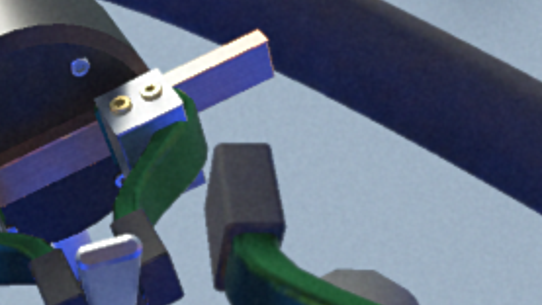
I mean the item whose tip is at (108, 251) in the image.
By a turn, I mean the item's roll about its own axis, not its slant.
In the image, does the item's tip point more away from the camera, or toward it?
toward

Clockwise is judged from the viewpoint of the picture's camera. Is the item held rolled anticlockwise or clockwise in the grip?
clockwise

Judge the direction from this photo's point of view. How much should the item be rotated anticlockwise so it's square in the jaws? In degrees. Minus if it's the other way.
11
